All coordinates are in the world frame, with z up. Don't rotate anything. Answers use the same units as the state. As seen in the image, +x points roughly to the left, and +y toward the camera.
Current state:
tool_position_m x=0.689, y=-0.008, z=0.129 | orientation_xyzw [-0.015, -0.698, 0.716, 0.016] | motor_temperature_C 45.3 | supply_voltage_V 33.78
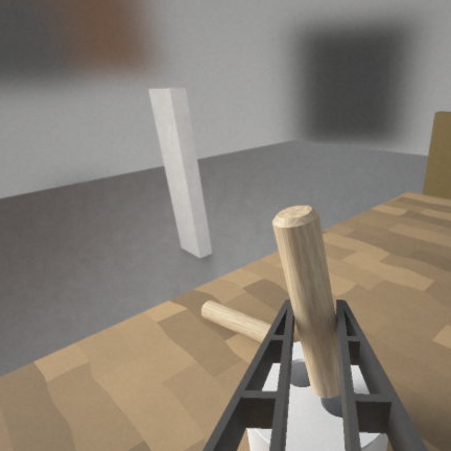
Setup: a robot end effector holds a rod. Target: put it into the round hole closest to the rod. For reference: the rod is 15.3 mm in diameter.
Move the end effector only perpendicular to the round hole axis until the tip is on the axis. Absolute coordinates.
x=0.683, y=-0.006, z=0.129
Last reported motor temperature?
45.3 C
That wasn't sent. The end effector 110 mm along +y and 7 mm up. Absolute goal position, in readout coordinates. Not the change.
x=0.689, y=0.102, z=0.136
